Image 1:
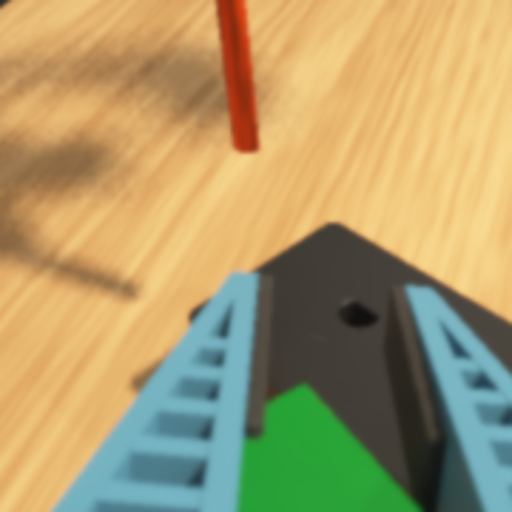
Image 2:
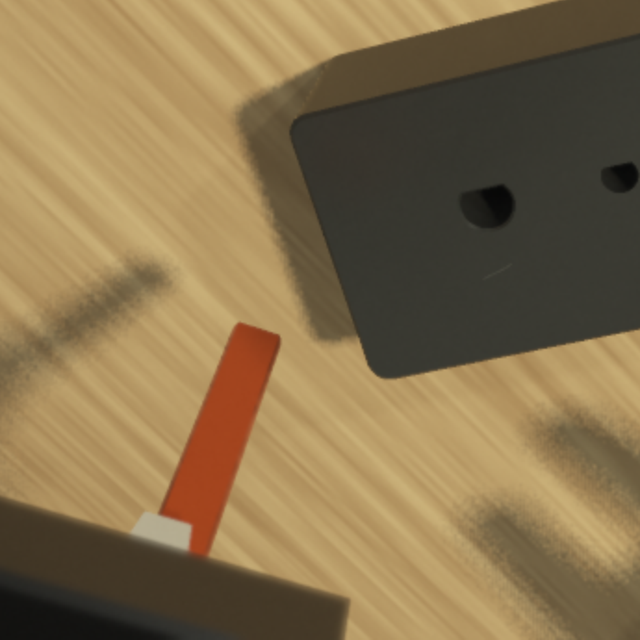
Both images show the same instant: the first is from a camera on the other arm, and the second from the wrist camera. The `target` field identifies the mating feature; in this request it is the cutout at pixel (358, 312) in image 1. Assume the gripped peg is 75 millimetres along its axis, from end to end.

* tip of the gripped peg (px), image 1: (249, 144)
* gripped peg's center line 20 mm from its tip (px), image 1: (240, 65)
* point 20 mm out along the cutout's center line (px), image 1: (361, 239)
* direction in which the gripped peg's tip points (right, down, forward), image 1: [0.08, 0.79, 0.61]
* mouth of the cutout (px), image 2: (486, 205)
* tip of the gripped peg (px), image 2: (256, 338)
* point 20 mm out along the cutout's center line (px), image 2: (475, 260)
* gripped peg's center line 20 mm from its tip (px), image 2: (225, 421)
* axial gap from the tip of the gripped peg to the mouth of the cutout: 28.6 mm
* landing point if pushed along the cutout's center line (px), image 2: (296, 252)
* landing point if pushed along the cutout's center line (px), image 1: (253, 247)

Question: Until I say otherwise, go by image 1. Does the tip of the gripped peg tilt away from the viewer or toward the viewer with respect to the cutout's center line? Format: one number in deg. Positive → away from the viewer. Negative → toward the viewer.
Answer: 3

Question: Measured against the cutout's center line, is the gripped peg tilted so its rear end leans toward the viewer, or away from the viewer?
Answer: toward

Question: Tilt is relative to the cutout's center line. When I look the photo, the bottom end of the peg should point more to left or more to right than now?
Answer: left

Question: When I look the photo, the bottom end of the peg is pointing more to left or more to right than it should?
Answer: right

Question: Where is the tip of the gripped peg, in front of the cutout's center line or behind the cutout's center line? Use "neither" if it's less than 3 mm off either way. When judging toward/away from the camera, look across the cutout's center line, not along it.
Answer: behind

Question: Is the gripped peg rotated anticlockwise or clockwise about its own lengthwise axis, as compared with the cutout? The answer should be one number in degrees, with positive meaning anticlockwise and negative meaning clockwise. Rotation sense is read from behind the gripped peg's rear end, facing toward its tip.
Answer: -35

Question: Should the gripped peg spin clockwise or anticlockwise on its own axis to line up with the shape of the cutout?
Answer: anticlockwise

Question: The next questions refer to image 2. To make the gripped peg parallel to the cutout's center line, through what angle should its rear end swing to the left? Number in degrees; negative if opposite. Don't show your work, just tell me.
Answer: 2
